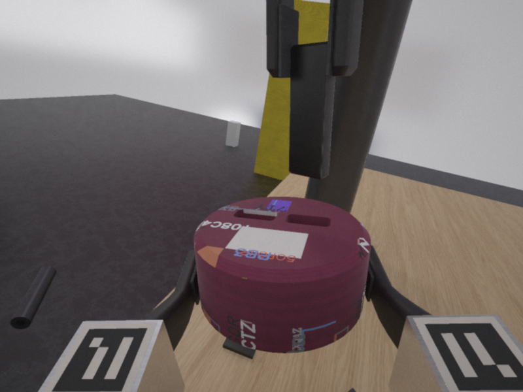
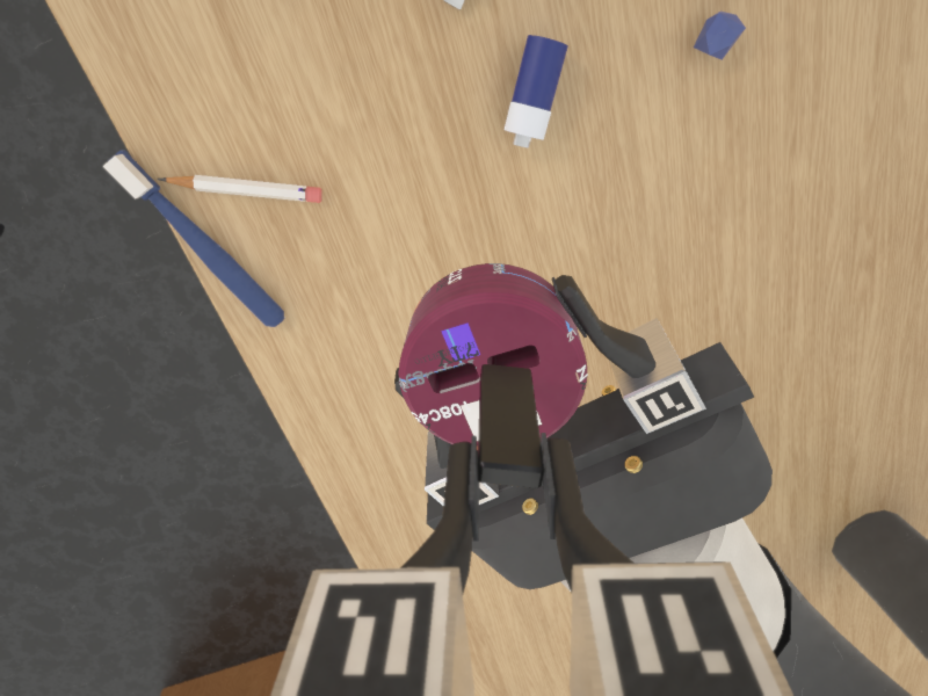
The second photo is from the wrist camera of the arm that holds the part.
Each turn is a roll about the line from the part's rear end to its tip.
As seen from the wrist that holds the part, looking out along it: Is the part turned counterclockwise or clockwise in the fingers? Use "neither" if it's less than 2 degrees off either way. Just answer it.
Clockwise

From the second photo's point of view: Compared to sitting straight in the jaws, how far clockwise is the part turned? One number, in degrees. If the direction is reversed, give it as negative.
+10.0

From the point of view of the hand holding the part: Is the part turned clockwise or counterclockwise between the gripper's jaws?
Clockwise
